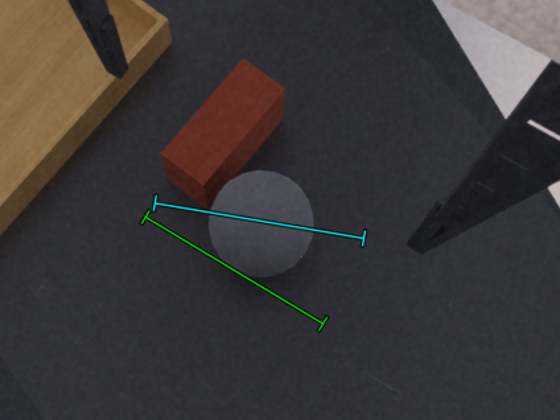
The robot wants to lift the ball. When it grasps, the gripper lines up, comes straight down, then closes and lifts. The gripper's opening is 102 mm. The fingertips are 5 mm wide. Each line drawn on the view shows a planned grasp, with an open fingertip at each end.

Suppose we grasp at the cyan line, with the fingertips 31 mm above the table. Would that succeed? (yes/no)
yes
